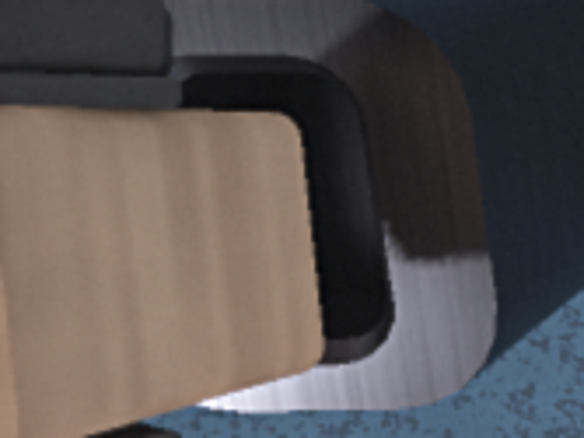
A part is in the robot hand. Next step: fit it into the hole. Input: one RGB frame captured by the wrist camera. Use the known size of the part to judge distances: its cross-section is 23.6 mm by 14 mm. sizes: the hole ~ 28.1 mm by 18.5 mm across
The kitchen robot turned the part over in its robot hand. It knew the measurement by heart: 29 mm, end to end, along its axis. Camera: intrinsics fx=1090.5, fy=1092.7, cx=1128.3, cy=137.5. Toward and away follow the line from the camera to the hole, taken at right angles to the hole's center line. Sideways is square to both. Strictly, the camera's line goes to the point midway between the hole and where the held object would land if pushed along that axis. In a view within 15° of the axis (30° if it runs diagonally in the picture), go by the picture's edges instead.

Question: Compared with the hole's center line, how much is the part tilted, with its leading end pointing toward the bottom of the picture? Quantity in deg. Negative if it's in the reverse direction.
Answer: 13

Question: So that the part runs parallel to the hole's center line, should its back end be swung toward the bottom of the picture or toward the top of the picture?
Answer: down

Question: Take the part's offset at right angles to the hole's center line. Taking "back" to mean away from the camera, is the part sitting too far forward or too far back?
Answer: too far forward

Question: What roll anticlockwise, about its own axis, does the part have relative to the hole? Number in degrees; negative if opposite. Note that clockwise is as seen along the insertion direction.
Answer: 6

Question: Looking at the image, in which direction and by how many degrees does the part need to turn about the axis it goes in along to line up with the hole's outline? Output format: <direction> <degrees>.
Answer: clockwise 6
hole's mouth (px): [264, 215]
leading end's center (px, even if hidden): [240, 248]
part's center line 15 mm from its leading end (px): [83, 268]
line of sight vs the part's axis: 39°
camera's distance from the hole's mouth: 13.8 cm
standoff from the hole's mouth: 10.0 mm
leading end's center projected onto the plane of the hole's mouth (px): [316, 215]
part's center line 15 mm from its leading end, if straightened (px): [93, 311]
